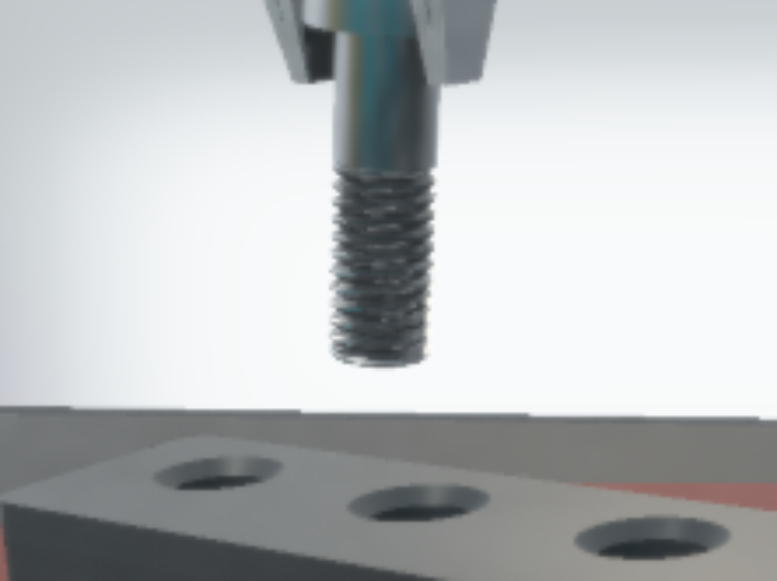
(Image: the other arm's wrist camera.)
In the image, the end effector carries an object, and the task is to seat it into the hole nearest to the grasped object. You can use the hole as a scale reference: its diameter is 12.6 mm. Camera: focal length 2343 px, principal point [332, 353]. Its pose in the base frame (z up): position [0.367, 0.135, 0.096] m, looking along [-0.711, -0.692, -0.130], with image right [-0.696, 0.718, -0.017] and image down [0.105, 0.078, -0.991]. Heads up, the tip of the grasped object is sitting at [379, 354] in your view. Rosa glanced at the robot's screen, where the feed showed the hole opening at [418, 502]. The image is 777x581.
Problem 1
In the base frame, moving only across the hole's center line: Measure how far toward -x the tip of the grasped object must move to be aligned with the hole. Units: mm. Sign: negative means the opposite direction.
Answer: 4.6
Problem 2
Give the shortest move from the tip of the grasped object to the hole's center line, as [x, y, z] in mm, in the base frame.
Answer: [-4.6, 0.2, 0.4]
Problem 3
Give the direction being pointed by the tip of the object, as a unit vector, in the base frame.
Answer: [-0.09, -0.15, -0.98]
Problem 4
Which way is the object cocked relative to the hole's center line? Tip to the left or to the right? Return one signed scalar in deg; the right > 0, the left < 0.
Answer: -6
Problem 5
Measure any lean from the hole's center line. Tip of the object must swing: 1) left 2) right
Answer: 2
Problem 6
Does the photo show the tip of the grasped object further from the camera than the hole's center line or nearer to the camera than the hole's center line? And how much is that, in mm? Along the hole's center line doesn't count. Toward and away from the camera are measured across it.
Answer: nearer, 3.2 mm
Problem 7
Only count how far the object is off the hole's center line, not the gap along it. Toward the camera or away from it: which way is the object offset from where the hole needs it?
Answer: Toward
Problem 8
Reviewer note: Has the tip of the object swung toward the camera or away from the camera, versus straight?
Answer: The tip has swung 6° away from the camera.
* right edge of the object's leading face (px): [430, 355]
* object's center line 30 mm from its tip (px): [387, 91]
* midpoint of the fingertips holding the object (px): [383, 82]
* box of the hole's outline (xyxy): [364, 488, 472, 517]
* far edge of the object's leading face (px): [378, 339]
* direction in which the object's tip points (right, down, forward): [-0.02, 0.96, 0.30]
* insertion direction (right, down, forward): [0.07, 0.98, 0.19]
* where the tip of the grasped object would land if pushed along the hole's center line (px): [390, 511]
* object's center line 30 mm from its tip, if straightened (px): [360, 87]
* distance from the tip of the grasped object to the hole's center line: 4.6 mm
